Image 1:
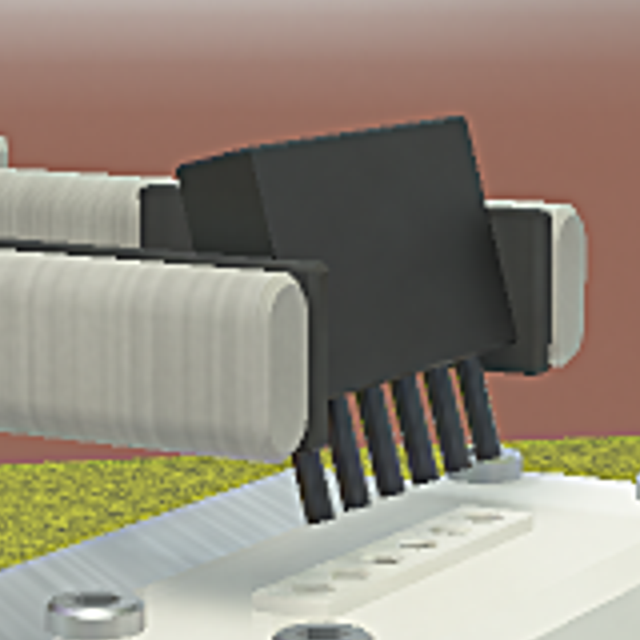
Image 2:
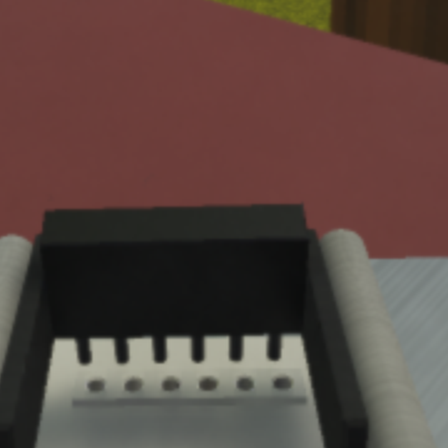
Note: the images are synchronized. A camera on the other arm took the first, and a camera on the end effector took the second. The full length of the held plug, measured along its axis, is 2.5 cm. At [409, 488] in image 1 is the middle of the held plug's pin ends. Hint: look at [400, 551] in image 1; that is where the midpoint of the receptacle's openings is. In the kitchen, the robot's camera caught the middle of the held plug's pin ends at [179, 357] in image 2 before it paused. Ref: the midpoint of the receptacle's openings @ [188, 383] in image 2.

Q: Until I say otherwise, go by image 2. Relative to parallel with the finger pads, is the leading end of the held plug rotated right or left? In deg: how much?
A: 0 deg
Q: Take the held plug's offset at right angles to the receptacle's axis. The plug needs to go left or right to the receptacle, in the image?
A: Right
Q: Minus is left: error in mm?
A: -1.2 mm
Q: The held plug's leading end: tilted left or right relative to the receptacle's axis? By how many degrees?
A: 0 deg
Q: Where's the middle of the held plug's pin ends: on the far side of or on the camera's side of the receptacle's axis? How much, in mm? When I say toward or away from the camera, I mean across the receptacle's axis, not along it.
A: 0.0 mm
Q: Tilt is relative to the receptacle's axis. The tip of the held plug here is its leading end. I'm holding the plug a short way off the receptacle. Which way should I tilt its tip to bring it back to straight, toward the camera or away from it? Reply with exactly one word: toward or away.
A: toward
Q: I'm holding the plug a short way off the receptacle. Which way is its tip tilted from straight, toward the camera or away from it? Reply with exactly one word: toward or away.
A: away
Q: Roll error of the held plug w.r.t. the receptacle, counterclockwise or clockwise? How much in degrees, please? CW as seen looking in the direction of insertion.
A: 0 deg
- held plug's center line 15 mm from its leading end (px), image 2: [175, 282]
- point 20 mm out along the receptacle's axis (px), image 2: [185, 255]
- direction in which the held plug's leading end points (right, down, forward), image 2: [0.04, 0.81, 0.58]
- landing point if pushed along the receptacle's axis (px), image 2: [179, 383]
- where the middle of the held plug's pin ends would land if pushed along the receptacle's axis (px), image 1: [409, 547]
